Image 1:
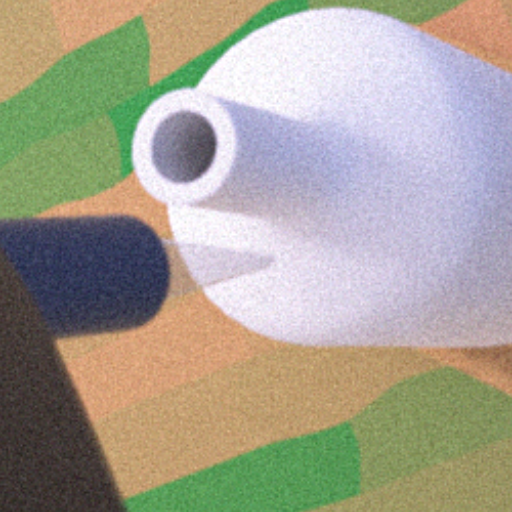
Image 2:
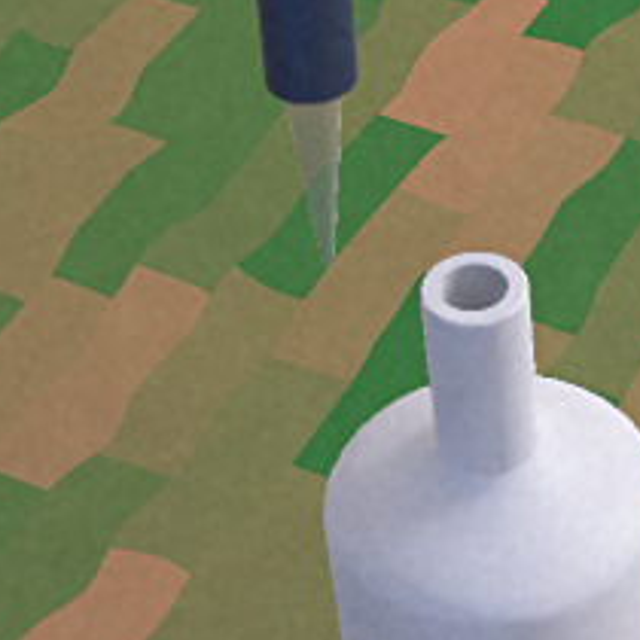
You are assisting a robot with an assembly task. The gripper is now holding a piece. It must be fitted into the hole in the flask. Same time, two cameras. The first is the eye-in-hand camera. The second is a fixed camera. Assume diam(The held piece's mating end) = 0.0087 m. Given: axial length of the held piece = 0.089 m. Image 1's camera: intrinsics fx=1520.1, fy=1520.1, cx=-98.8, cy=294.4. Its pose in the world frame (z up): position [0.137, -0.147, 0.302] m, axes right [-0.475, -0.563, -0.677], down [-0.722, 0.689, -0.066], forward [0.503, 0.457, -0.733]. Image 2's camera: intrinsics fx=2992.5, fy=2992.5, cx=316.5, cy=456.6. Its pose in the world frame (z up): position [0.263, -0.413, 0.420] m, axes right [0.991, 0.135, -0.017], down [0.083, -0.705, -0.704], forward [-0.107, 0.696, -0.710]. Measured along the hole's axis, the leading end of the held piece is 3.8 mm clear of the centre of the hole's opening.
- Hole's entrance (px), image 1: (183,147)
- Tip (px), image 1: (268,260)
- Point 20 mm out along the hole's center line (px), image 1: (108,130)
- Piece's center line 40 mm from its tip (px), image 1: (75,276)
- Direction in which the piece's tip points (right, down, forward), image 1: [0.70, -0.06, 0.72]
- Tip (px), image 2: (328,264)
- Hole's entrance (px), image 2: (473,287)
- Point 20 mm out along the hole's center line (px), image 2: (464,184)
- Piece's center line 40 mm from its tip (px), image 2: (307,26)
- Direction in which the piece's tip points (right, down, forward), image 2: [0.07, 0.78, 0.62]
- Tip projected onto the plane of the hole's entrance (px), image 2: (330,283)
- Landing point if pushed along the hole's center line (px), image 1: (281,261)
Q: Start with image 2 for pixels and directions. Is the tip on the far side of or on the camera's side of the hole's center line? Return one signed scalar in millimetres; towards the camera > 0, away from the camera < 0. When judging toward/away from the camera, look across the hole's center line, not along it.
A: -4.5
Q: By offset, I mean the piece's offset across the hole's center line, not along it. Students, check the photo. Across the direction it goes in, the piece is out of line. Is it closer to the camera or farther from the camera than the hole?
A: Farther
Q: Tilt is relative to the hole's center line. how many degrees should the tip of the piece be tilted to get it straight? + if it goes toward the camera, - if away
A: -8°
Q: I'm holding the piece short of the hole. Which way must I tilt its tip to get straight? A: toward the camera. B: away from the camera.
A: B
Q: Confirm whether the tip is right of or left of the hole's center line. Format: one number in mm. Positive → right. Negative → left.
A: -20.8
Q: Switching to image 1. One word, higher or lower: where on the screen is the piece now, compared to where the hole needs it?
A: lower
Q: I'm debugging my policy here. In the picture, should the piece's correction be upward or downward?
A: Upward
